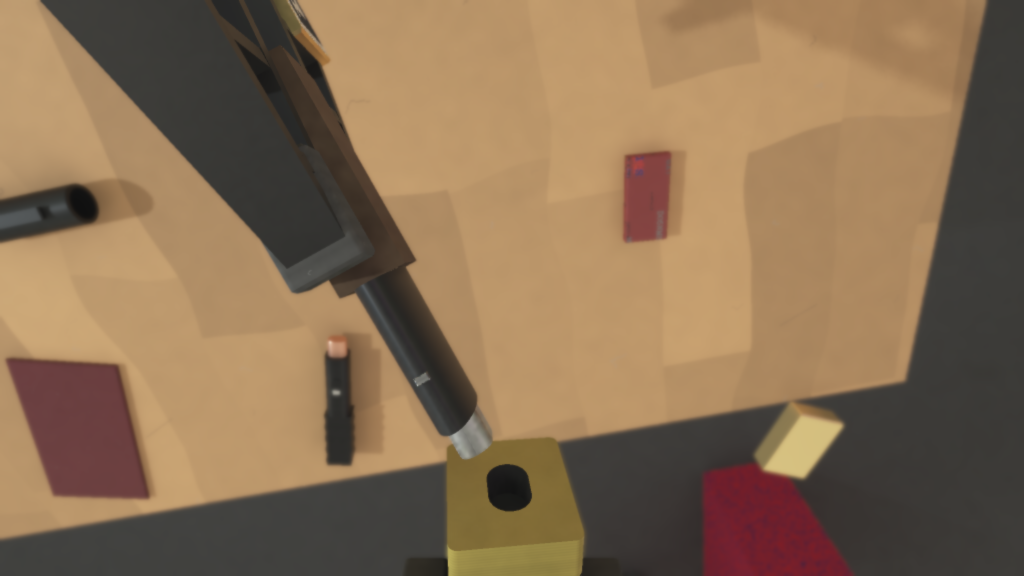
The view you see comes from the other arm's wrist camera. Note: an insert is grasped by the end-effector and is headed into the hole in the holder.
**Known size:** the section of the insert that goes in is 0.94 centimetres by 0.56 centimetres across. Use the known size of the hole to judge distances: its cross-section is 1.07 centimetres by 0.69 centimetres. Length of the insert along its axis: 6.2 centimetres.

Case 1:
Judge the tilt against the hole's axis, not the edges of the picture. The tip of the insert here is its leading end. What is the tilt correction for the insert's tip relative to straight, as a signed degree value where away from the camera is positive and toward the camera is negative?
+17.5°
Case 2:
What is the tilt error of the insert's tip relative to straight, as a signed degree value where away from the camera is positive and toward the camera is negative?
-17.5°
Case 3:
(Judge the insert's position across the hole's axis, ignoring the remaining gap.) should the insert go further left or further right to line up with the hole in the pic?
further right
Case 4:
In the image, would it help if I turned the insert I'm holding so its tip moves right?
No
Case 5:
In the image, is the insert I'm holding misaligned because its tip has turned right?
Yes
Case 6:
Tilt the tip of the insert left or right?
Left
